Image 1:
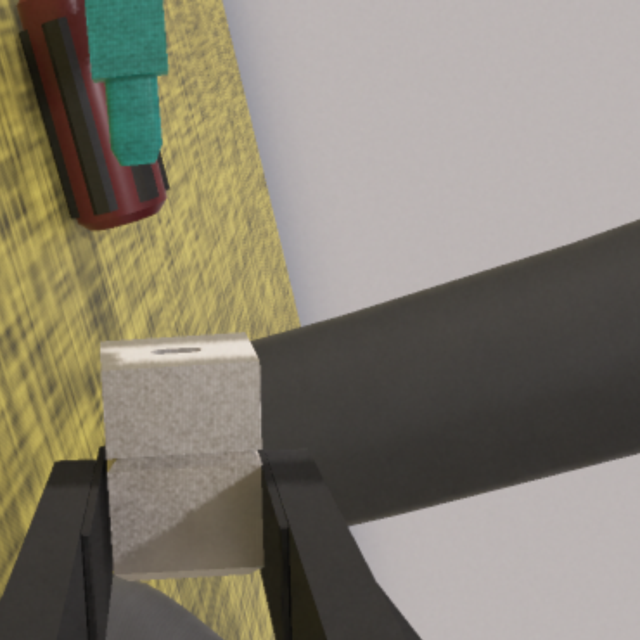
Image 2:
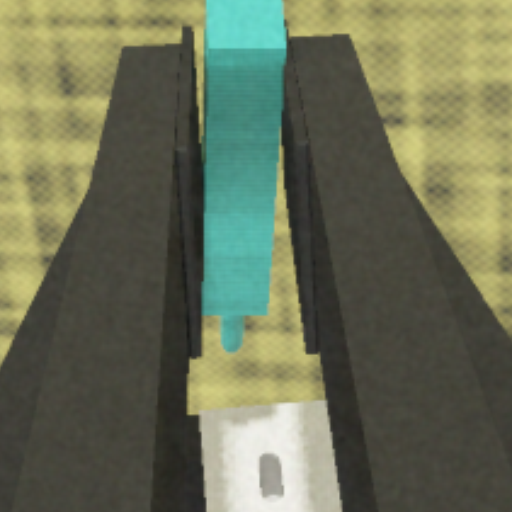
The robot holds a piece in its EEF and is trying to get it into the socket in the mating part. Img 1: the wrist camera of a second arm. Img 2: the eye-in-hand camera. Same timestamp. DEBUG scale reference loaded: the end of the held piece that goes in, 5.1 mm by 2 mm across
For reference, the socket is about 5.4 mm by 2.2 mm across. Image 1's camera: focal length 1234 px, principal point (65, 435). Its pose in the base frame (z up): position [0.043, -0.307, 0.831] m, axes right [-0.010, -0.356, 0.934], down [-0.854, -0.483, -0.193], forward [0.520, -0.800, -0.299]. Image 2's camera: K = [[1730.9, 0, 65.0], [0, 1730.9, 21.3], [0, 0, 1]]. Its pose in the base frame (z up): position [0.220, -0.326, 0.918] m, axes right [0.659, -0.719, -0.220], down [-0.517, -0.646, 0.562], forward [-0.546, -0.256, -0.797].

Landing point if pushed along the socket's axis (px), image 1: (148, 357)
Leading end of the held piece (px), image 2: (230, 337)
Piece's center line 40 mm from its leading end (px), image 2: (244, 17)

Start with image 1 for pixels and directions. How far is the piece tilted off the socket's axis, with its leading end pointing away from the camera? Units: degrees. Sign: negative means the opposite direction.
-5.6

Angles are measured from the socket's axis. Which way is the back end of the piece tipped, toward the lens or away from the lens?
Away from the lens

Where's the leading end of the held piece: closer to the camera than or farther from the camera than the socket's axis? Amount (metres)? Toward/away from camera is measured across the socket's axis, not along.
Closer, 0.0024 m

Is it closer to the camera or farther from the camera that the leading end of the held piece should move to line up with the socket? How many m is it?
Farther, 0.0024 m
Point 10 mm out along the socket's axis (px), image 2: (265, 422)
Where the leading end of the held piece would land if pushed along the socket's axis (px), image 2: (244, 451)
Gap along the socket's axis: 0.0198 m
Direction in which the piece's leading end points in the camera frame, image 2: [0.04, 0.72, 0.69]
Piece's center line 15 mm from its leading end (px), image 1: (124, 6)
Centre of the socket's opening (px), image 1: (176, 350)
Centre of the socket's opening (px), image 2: (270, 477)
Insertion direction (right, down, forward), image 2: [0.14, 0.69, 0.71]
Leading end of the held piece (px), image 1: (138, 164)

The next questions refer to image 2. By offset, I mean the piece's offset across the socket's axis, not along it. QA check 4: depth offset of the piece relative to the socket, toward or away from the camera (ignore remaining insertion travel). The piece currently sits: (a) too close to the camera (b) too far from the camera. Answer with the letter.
b

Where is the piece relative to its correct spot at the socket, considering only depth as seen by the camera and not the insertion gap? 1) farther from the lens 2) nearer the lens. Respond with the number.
1
